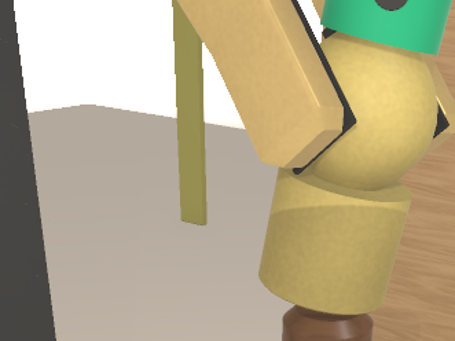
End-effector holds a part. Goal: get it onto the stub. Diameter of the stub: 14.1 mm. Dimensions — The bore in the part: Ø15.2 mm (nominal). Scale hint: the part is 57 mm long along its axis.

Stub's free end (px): (328, 308)
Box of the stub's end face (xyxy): [295, 296, 360, 321]
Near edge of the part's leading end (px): (319, 312)
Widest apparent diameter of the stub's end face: 65 px
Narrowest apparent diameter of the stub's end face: 25 px
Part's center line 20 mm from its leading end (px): (351, 160)
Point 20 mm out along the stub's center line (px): (334, 178)
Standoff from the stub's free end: 2.7 mm
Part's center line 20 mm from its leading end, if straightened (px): (327, 156)
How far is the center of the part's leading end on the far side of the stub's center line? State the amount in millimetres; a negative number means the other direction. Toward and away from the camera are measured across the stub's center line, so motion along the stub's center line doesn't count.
2.0
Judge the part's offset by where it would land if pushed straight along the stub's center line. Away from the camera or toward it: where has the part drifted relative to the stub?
Away from it
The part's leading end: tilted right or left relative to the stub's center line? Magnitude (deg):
9.9° left
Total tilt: 9.9°
